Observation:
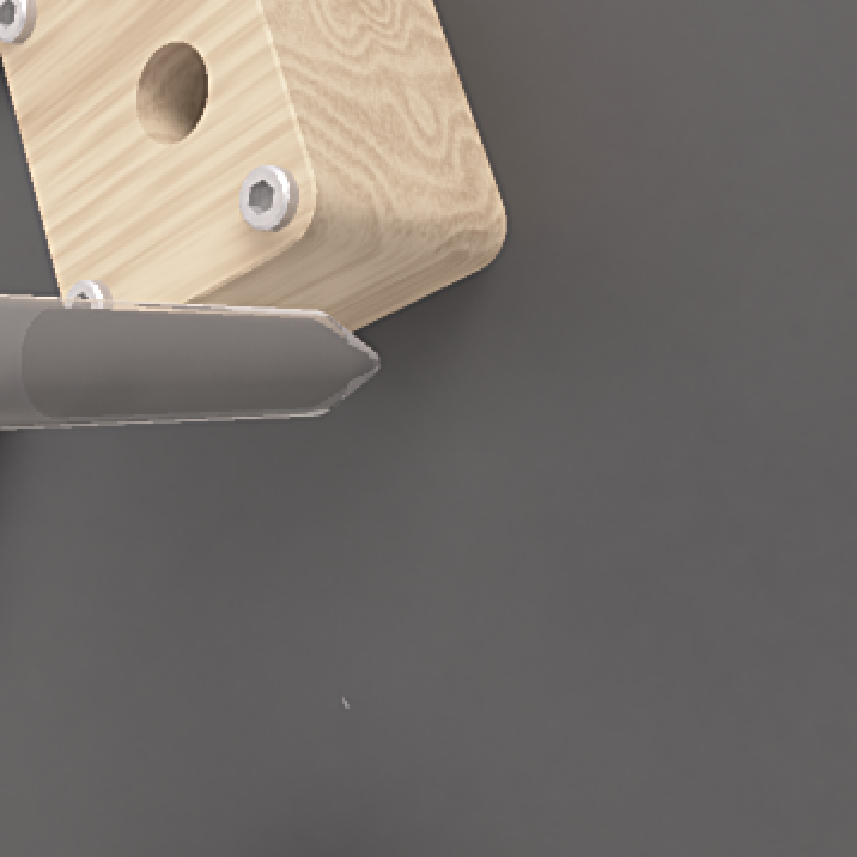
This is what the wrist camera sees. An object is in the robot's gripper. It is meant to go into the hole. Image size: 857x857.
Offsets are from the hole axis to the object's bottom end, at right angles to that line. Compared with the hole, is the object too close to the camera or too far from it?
Too close
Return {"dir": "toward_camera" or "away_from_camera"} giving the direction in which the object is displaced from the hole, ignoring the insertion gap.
{"dir": "toward_camera"}
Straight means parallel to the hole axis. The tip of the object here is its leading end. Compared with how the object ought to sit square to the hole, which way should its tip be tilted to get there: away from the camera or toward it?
Away from the camera
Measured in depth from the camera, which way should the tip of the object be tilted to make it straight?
Away from the camera
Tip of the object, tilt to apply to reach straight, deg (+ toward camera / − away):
-3°
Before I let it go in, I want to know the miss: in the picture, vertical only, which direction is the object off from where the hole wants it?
Down
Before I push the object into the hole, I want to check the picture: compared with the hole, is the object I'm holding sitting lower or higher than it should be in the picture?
lower
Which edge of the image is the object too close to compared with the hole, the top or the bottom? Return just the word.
bottom
